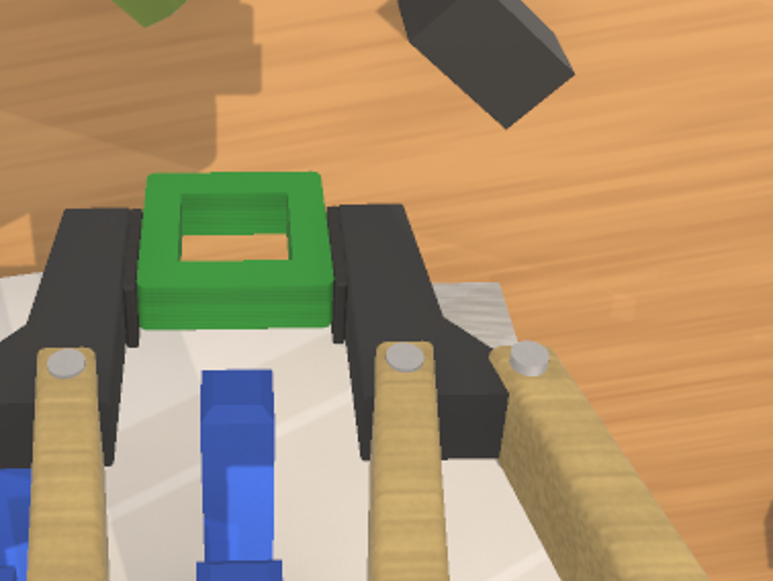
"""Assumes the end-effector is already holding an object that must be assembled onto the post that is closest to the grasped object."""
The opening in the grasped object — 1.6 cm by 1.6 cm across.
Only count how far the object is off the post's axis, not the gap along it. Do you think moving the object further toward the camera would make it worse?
Yes
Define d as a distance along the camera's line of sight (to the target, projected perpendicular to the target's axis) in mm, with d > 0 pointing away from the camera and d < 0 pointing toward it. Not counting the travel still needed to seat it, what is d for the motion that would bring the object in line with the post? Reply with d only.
1.7
